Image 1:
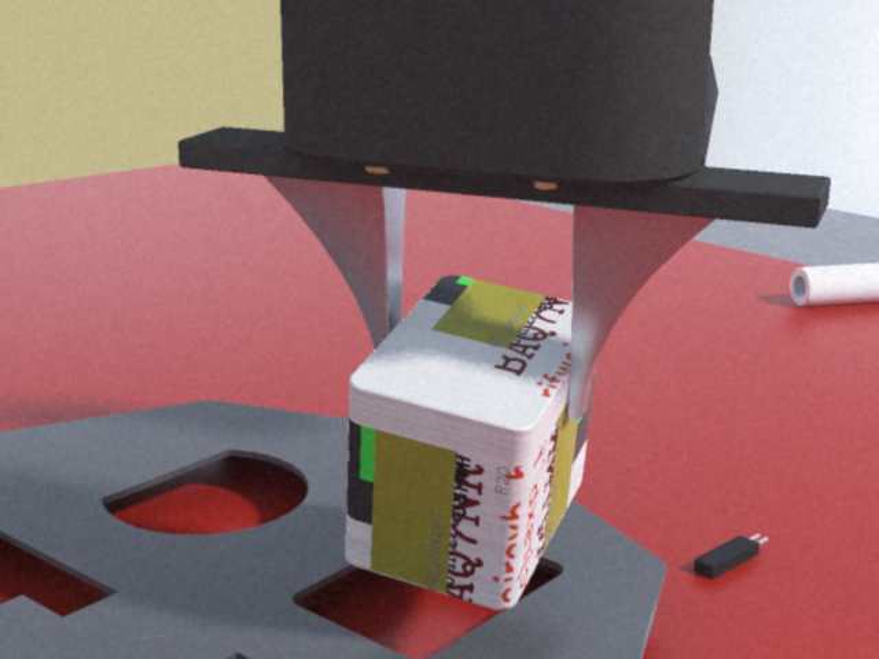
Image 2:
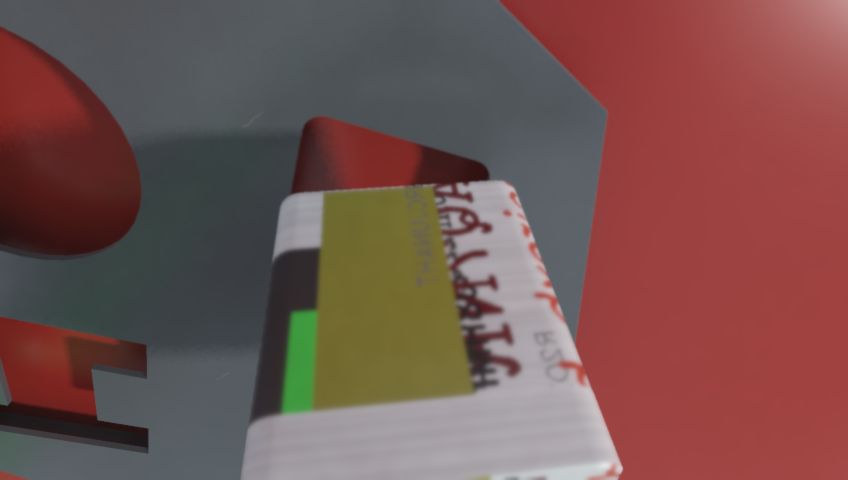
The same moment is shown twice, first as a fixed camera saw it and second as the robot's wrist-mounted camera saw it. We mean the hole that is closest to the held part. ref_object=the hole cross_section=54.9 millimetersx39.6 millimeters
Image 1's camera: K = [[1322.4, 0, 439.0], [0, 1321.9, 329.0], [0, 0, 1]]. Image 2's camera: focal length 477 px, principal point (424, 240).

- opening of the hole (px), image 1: (431, 583)
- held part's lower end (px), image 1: (469, 516)
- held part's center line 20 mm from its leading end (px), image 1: (475, 442)
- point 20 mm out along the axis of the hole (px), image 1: (433, 503)
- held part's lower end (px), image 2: (403, 291)
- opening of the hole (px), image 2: (371, 246)
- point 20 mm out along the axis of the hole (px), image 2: (362, 306)
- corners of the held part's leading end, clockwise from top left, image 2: (276, 193), (518, 177), (484, 354), (324, 369)
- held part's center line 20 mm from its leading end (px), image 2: (413, 384)
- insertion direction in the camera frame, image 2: [-0.01, -0.57, 0.82]
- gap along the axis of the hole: 17.6 mm
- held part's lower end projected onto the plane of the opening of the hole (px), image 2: (405, 240)
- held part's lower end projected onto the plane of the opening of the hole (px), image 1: (466, 586)
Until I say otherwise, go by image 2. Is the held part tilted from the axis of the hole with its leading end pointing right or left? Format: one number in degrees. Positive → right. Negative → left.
-7
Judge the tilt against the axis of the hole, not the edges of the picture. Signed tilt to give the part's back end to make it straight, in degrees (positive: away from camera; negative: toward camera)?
-10°
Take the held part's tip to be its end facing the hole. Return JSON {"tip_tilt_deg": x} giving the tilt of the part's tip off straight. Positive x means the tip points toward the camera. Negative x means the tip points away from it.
{"tip_tilt_deg": 10}
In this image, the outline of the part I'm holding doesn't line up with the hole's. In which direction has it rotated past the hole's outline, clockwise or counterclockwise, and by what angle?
Counterclockwise, 18°.
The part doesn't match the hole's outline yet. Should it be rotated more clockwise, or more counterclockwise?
It should be rotated more clockwise.
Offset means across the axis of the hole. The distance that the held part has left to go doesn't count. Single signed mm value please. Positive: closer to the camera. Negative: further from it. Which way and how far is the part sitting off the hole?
2.6
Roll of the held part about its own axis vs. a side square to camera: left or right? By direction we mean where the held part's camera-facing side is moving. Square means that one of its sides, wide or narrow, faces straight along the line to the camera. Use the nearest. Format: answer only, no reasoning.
right
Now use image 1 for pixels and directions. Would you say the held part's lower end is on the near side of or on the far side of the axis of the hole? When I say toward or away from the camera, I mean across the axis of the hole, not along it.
near side
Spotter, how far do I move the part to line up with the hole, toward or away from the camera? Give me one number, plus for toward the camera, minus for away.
-1.2 mm
